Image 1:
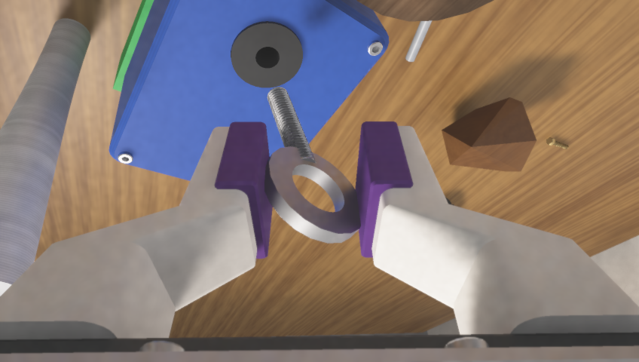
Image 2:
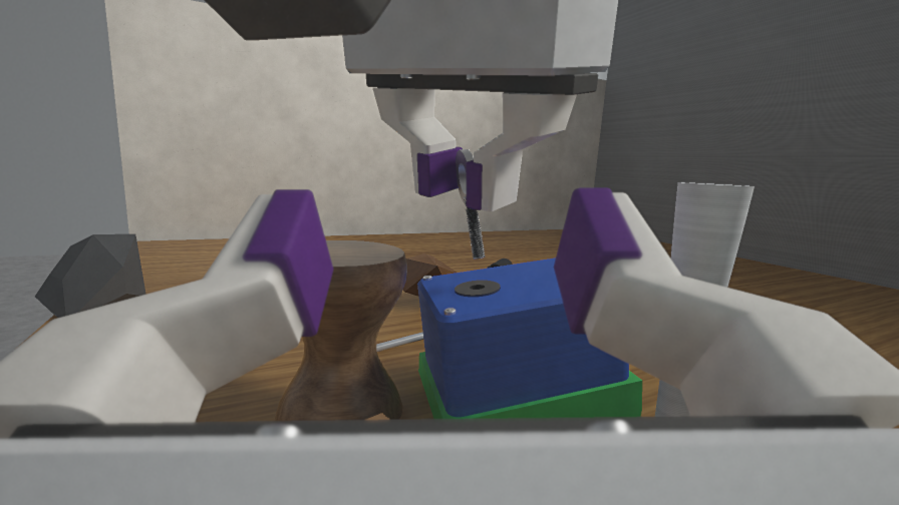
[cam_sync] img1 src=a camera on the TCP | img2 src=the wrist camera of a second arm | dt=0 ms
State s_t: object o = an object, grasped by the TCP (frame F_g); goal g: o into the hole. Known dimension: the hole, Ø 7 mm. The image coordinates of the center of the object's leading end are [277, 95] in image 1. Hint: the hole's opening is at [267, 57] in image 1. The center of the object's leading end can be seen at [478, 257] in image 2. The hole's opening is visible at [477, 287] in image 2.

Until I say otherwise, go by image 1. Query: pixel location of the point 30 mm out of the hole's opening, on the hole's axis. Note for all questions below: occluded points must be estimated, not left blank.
[281, 124]
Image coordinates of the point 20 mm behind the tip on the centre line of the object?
[295, 143]
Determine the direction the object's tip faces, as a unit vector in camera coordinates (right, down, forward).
[-0.29, -0.73, 0.62]
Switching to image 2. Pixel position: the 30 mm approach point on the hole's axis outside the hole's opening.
[472, 222]
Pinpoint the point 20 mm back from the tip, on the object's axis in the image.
[472, 214]
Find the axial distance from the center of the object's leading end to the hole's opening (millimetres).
12.9
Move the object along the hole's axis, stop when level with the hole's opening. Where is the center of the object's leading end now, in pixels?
[480, 284]
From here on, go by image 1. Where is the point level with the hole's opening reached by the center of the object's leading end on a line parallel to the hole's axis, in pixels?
[271, 69]
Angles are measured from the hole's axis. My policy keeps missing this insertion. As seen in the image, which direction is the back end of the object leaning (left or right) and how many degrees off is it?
Right, 6 degrees
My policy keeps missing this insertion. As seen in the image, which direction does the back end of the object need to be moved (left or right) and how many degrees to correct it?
Left, 6 degrees
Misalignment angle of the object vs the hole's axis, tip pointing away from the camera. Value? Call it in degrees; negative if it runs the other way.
-1
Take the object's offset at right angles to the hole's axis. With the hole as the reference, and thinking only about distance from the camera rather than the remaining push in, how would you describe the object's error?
Further from the camera than the target
